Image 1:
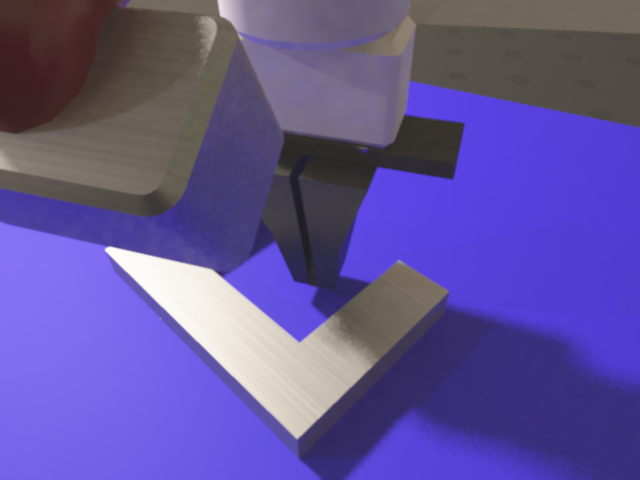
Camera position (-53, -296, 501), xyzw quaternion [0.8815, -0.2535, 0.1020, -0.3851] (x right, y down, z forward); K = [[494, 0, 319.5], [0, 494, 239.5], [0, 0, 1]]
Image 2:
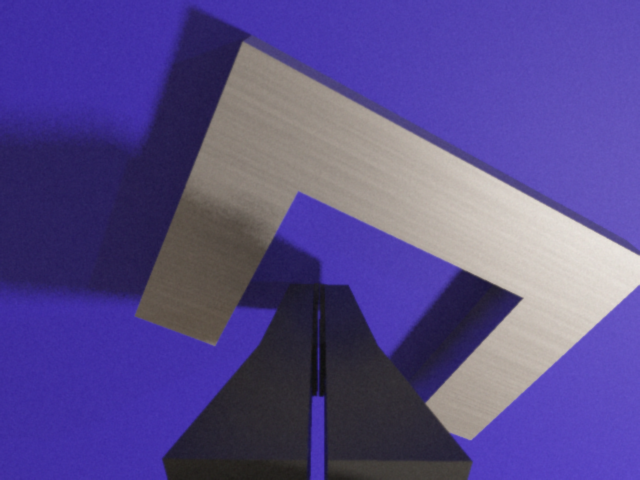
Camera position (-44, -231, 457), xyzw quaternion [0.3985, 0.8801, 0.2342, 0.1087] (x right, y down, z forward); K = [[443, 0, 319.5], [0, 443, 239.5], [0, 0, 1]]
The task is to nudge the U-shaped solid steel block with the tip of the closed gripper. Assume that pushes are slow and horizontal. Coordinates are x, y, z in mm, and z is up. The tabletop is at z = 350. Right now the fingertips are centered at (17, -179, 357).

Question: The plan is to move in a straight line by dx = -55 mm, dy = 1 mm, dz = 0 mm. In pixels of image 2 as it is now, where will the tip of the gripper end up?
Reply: (471, 173)

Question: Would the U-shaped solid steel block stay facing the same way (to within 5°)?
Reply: No

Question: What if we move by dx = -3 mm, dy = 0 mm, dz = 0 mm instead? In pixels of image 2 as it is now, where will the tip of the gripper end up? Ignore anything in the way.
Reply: (325, 301)

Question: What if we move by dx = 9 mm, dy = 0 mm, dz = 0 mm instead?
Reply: (299, 324)
